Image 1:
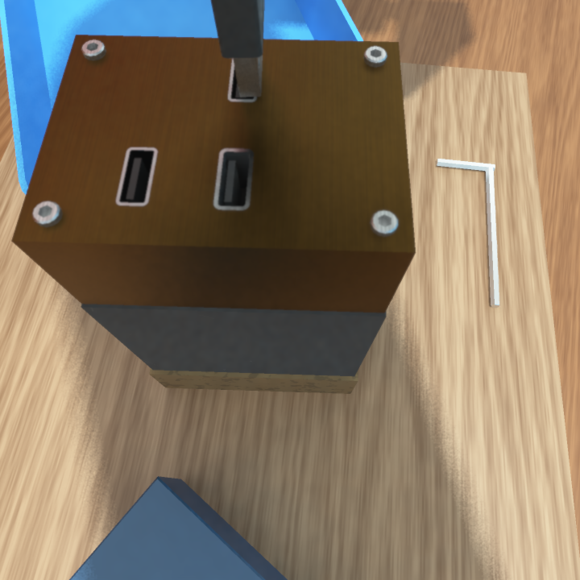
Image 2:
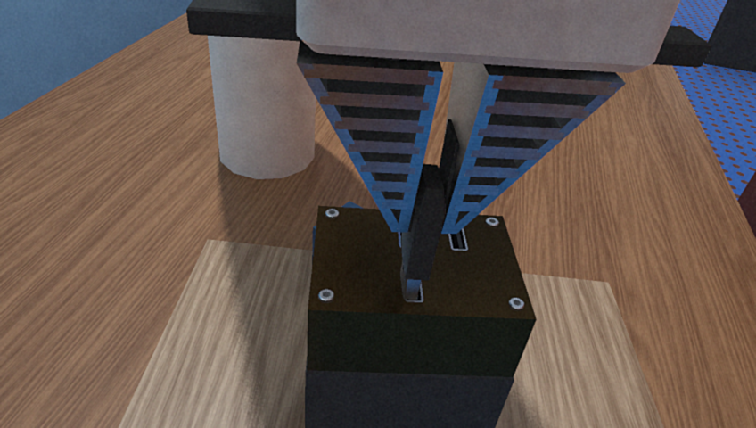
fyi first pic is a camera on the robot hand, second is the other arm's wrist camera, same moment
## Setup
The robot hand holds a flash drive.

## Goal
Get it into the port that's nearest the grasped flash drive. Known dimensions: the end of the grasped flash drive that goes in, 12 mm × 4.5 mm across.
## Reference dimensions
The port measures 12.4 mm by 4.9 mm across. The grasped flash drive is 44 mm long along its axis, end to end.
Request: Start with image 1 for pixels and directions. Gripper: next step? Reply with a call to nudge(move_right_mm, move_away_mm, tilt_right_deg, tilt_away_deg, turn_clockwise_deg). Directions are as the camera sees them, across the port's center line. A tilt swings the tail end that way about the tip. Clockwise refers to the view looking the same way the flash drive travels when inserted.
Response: nudge(-1.5, 0.1, 2, -1, 2)
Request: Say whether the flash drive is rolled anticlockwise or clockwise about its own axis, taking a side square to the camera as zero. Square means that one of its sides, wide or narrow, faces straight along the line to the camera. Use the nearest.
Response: Clockwise
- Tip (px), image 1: (251, 76)
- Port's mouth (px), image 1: (244, 77)
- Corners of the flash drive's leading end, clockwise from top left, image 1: (242, 56), (262, 56), (261, 97), (239, 97)
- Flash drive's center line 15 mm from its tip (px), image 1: (242, 10)
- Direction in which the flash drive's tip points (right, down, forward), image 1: [0.03, 0.41, 0.91]
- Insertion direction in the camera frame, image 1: [0.00, 0.40, 0.92]
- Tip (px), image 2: (408, 286)
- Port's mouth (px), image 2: (412, 286)
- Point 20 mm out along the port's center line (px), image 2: (420, 241)
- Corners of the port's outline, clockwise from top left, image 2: (404, 273), (418, 273), (421, 301), (406, 300)
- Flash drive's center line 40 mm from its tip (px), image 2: (429, 188)
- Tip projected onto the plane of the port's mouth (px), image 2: (408, 286)
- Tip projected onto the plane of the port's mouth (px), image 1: (251, 77)
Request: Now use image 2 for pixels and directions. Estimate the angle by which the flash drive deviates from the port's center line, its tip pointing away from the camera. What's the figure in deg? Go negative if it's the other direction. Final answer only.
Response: 0
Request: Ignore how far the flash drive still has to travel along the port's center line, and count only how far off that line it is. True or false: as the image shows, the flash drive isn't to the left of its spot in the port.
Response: False
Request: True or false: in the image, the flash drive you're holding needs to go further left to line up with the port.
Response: False
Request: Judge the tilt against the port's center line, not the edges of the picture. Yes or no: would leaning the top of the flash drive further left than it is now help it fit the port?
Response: yes
